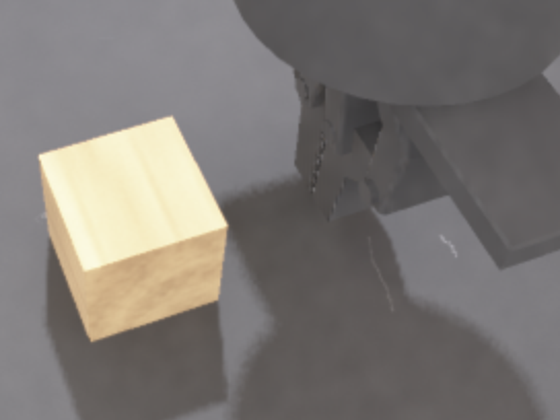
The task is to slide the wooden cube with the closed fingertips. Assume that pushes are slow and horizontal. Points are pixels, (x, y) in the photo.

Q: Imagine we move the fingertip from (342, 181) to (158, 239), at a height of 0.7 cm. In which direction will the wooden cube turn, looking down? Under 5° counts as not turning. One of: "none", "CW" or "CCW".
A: none

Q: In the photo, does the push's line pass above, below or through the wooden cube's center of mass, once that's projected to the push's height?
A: Through it

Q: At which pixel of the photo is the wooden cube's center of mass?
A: (130, 229)
